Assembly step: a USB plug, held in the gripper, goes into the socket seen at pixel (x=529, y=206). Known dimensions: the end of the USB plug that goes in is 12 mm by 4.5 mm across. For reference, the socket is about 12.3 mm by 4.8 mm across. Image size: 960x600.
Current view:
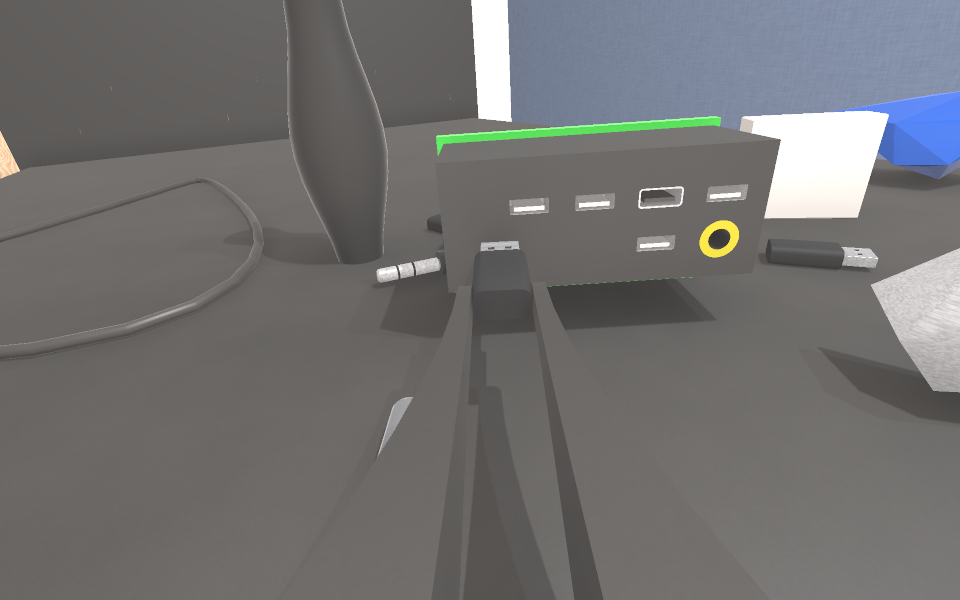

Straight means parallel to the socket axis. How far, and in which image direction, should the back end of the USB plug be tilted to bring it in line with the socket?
2° to the right
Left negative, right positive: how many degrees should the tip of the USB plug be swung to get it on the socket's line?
-2°
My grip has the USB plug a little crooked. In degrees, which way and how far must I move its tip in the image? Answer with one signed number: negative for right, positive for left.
2°
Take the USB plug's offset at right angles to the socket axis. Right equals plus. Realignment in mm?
12.4 mm
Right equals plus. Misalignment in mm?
-12.4 mm
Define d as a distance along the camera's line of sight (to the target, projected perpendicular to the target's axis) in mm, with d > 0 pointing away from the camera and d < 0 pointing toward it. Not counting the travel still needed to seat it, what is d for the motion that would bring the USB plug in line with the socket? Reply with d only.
-10.1
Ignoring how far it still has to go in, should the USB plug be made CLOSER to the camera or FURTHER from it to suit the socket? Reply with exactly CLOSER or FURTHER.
CLOSER
